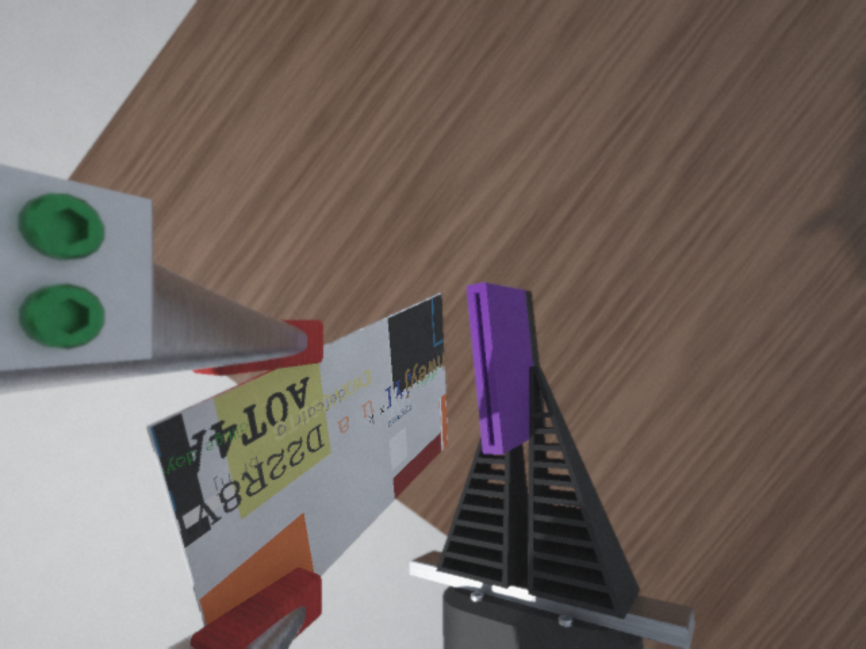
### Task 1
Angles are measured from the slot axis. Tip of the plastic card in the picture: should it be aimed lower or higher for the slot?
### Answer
lower

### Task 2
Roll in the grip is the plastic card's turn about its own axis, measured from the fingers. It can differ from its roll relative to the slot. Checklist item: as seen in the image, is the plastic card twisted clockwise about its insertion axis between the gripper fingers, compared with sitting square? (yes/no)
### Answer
Yes

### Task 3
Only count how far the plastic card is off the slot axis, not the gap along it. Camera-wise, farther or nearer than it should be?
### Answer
Farther

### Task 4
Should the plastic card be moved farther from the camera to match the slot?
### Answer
No

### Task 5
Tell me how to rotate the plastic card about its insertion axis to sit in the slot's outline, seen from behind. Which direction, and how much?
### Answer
Counterclockwise, 15 degrees
